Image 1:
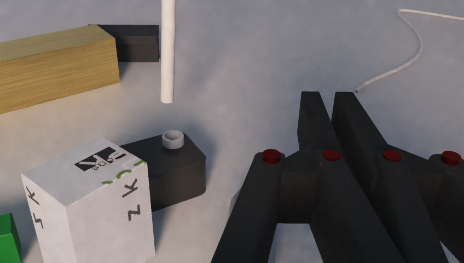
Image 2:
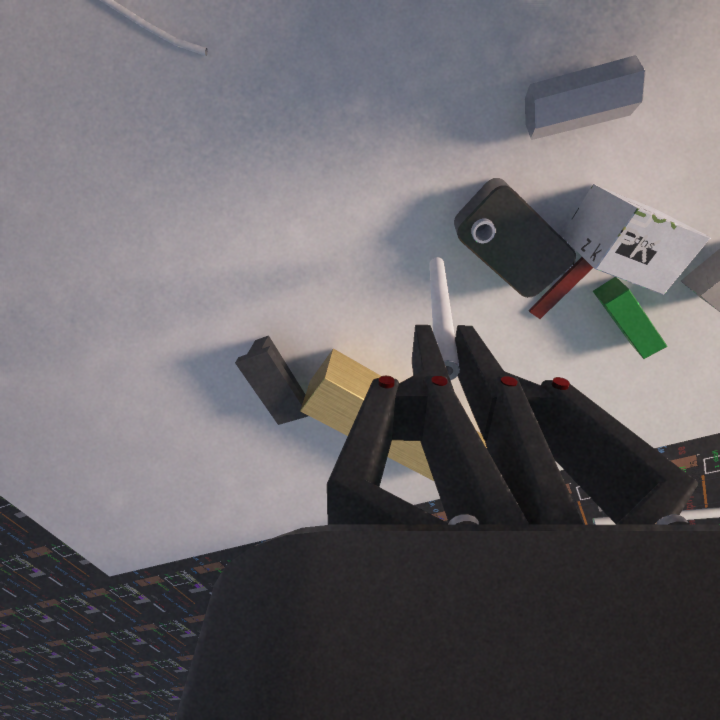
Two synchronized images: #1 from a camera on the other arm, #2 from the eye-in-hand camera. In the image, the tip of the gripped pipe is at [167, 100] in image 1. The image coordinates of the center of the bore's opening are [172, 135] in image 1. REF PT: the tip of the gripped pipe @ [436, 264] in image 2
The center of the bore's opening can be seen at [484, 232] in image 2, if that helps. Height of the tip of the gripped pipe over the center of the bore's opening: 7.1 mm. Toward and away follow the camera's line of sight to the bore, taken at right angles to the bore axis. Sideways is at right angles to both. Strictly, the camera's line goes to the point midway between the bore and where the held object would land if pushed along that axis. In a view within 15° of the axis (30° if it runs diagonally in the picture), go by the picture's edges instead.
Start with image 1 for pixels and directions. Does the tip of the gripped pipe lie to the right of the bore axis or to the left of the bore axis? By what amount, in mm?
left, 2.4 mm

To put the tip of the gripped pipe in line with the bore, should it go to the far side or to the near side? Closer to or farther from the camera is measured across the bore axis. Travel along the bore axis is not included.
near side

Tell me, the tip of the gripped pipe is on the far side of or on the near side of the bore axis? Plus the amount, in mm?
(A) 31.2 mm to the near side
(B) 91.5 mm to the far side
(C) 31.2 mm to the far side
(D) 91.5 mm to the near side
C

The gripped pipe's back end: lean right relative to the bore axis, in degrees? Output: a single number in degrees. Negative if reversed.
+4

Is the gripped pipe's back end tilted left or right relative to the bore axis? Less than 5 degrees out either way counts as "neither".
neither
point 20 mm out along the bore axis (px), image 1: [171, 105]
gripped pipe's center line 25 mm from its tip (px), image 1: [167, 64]
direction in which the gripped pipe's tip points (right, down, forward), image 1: [-0.09, 0.85, 0.52]
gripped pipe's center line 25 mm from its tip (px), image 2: [438, 278]
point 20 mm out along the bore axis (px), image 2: [489, 243]
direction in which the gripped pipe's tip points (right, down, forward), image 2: [0.13, -0.50, 0.86]
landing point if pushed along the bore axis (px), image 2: [435, 260]
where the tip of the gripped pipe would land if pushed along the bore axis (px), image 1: [167, 109]

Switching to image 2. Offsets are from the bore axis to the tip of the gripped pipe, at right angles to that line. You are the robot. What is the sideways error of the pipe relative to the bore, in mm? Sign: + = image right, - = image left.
-30.8 mm

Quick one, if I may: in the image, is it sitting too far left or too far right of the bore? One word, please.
left

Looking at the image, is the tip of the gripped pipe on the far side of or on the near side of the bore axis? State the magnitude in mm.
far side, 5.5 mm

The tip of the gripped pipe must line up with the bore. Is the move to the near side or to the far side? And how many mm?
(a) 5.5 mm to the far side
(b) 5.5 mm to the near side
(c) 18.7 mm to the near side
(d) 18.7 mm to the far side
b
